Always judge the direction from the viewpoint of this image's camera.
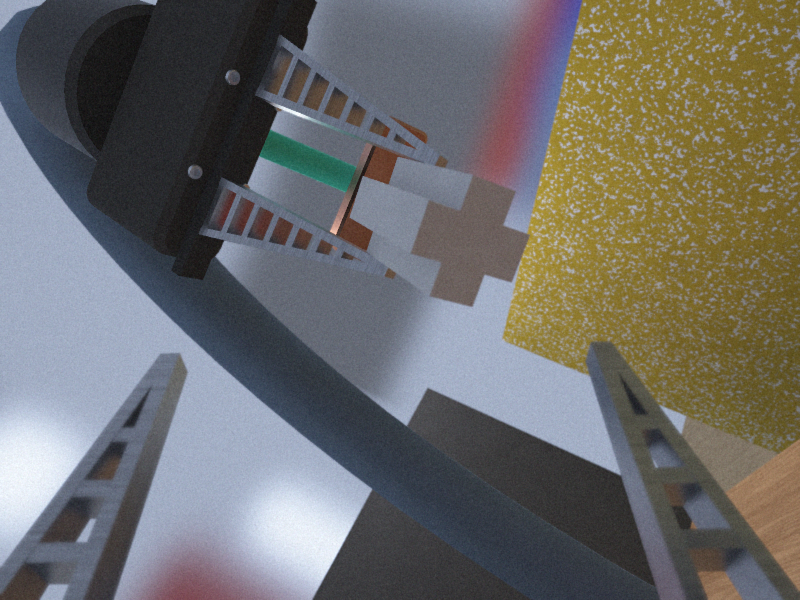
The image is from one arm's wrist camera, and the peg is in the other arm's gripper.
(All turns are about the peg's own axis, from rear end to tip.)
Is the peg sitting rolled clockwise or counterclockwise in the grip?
Counterclockwise
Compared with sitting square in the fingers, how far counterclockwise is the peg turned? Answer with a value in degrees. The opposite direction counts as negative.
+6
